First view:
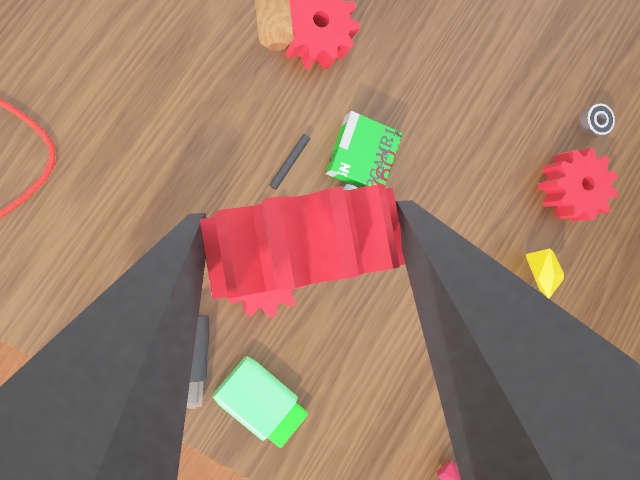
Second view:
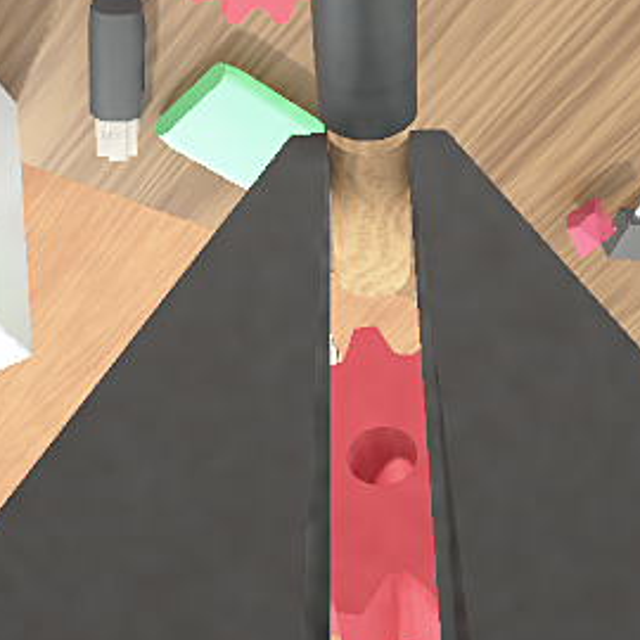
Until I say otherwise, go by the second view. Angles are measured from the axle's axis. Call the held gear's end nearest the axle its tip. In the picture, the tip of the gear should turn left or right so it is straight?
right
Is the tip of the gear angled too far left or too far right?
Too far left
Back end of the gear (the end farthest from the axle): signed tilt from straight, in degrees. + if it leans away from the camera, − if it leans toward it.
2°
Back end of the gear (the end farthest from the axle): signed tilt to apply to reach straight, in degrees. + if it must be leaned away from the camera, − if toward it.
-2°
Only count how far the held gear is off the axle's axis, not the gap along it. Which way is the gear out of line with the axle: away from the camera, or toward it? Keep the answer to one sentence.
It is out of line away from the camera.
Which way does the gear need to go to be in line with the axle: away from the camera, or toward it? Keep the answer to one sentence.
It needs to go toward the camera.
